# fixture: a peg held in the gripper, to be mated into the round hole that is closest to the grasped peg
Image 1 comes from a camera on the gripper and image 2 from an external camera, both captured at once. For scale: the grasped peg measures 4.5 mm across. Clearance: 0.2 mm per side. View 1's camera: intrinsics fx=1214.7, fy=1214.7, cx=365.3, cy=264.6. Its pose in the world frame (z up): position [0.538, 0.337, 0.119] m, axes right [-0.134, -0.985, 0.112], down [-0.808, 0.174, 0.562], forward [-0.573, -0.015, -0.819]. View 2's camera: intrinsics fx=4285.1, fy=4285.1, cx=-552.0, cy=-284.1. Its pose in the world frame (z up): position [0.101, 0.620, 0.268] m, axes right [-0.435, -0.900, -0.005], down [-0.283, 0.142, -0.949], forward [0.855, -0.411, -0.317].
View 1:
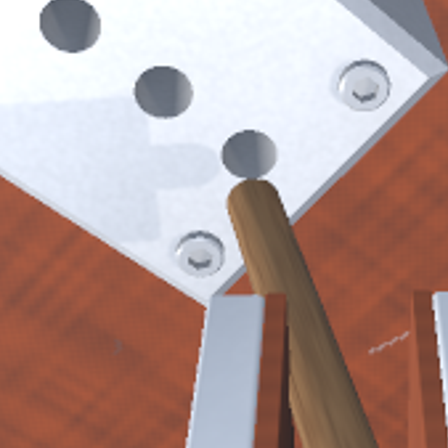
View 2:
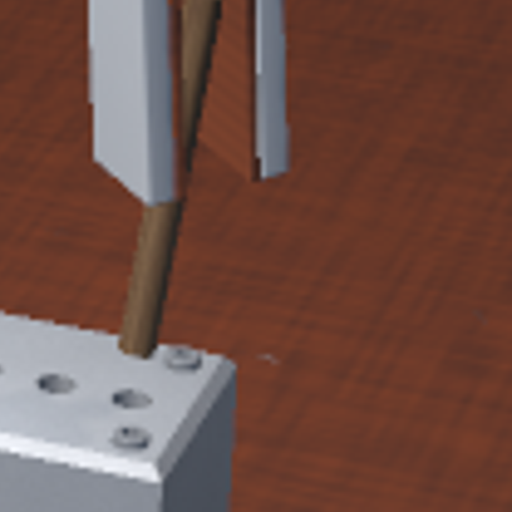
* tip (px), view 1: x=252, y=201
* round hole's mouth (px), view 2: x=131, y=399
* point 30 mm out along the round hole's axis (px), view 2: x=143, y=173
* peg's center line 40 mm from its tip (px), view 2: x=196, y=40
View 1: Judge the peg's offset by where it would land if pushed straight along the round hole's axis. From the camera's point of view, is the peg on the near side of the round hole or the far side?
The far side.
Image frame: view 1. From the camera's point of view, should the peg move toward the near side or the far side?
Toward the near side.
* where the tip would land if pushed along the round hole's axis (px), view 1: x=250, y=161
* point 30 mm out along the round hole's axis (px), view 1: x=264, y=368
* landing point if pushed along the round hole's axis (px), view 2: x=134, y=401
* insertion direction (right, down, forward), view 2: [0.00, 0.95, 0.32]
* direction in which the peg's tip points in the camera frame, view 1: [-0.25, -0.55, 0.80]
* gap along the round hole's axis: 6.9 mm
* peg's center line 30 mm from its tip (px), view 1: x=336, y=436
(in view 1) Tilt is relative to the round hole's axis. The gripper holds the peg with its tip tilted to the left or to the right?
The tip is tilted to the left.
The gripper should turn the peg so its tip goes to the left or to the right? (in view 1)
So the tip goes to the right.
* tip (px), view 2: x=136, y=350
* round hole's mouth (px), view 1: x=249, y=154
